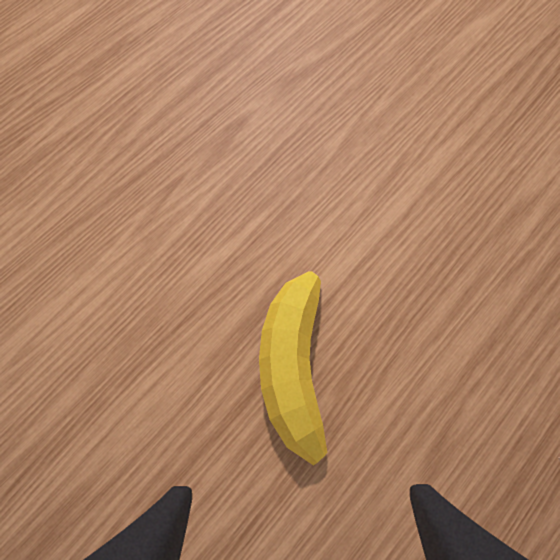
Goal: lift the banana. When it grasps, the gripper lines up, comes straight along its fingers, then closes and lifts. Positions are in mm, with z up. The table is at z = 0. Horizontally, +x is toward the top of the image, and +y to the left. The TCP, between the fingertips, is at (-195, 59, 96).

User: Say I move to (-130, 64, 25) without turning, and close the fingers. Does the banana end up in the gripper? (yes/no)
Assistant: no

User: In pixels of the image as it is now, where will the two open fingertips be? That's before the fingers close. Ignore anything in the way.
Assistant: (222, 334) and (352, 331)

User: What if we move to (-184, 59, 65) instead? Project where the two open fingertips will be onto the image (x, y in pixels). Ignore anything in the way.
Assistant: (212, 451) and (386, 449)

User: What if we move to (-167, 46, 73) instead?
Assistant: (245, 401) and (422, 399)

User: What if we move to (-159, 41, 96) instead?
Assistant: (253, 372) and (454, 369)

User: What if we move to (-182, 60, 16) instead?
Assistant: (229, 443) and (365, 442)
